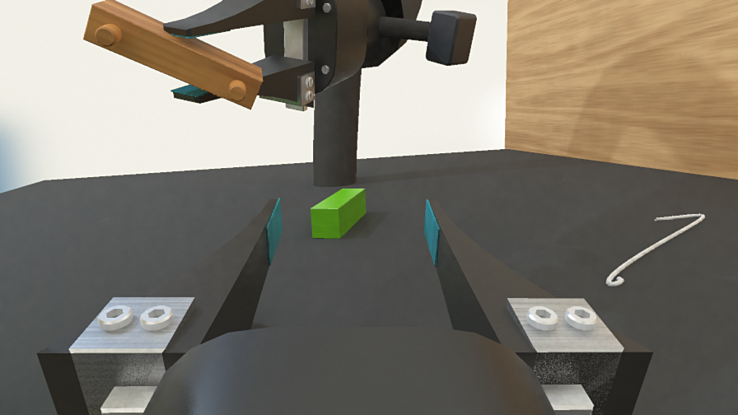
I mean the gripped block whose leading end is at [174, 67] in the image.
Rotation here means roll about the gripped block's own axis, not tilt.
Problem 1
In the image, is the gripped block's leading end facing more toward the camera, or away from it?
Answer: Toward

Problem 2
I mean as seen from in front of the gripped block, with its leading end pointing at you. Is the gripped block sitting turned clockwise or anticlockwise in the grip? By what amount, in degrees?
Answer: 24° clockwise
